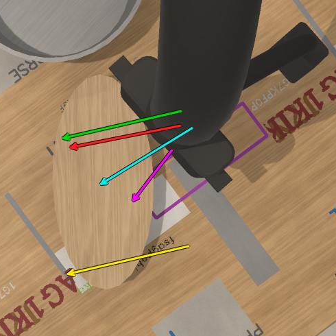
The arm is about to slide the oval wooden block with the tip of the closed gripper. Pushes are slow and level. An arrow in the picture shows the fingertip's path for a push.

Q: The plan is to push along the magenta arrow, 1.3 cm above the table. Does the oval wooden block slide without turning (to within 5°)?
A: No.

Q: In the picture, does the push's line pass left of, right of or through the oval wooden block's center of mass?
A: Right of it

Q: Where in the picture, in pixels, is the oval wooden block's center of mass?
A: (103, 181)

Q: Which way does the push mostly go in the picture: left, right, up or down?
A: down

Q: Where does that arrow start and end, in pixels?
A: From (171, 150) to (133, 200)
